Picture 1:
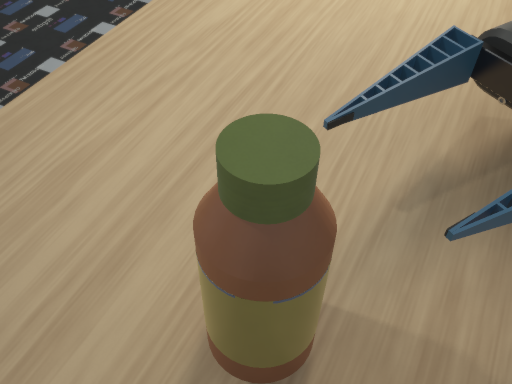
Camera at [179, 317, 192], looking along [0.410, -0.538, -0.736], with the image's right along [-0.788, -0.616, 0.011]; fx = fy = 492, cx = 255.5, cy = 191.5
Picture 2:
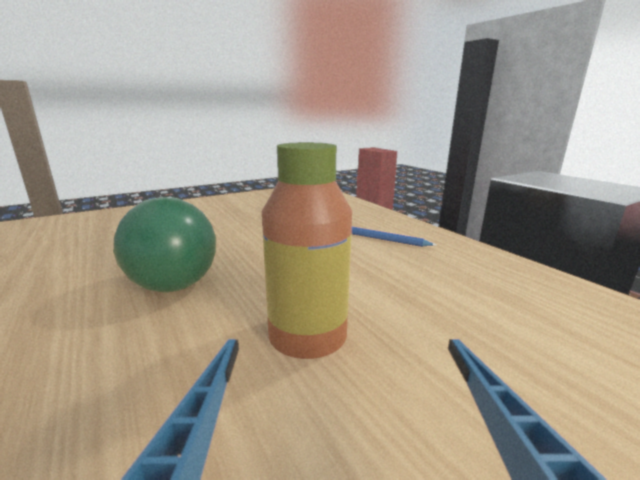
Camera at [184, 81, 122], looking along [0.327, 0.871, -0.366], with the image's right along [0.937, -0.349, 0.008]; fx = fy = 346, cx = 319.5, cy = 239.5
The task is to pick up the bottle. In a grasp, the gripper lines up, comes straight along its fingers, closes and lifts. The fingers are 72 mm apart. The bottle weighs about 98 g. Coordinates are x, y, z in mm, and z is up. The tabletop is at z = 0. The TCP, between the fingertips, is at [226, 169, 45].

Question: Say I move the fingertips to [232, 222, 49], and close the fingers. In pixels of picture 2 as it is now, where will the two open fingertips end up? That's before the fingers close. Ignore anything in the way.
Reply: [234, 268] and [384, 268]

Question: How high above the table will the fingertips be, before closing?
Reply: 49 mm

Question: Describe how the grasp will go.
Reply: A finger catches its edge, and pushes it aside.
